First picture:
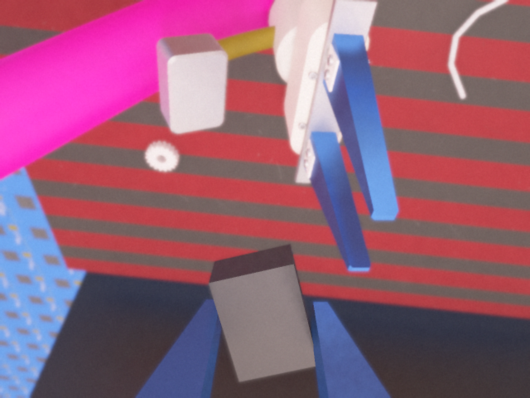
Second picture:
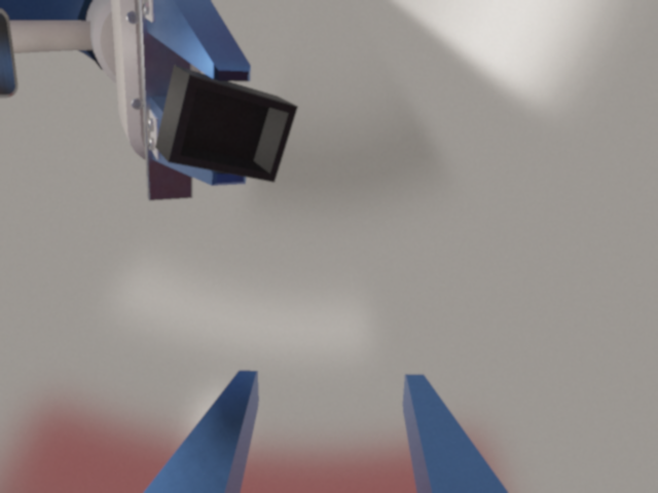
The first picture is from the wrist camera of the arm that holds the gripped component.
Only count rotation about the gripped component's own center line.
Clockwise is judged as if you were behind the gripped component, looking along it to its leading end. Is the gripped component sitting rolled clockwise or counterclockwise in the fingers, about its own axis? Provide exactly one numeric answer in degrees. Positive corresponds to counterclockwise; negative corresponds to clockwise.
15
